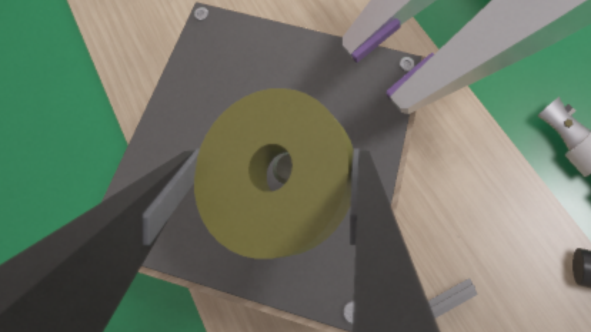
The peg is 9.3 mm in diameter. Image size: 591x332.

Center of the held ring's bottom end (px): (286, 174)
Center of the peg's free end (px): (288, 166)
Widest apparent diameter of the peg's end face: 25 px
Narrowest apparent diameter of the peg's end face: 23 px
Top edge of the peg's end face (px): (289, 153)
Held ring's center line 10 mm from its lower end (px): (277, 170)
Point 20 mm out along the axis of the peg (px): (278, 152)

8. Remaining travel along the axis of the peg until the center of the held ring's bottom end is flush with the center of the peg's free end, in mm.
Can't tell exactly from nearly end-on: about 0 to 14 mm. A side view would help.
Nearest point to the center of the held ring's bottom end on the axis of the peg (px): (287, 164)
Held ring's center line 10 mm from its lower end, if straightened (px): (281, 168)
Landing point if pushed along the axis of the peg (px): (287, 175)

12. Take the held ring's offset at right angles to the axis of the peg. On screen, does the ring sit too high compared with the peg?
No

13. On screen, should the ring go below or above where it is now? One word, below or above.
above

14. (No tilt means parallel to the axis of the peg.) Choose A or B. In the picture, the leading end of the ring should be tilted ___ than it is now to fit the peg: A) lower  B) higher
A

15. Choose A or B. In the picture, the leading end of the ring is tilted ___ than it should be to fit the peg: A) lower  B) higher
B

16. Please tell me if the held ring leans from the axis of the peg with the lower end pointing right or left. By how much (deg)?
7 deg right

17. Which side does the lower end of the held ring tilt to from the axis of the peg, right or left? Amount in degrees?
7 deg right
